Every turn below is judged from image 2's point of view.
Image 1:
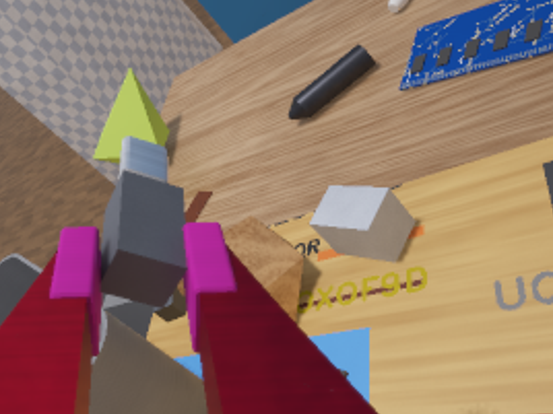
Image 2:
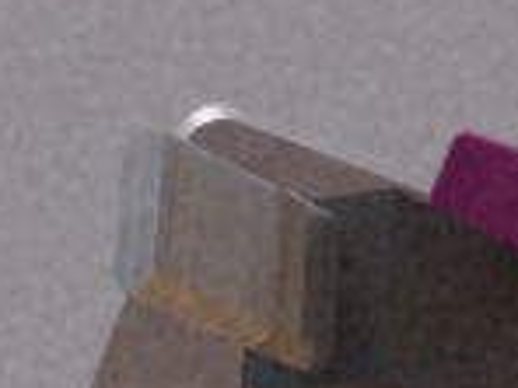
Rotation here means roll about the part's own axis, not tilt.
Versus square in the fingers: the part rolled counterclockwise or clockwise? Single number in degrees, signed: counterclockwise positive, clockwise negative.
22

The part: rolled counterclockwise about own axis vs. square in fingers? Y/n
yes
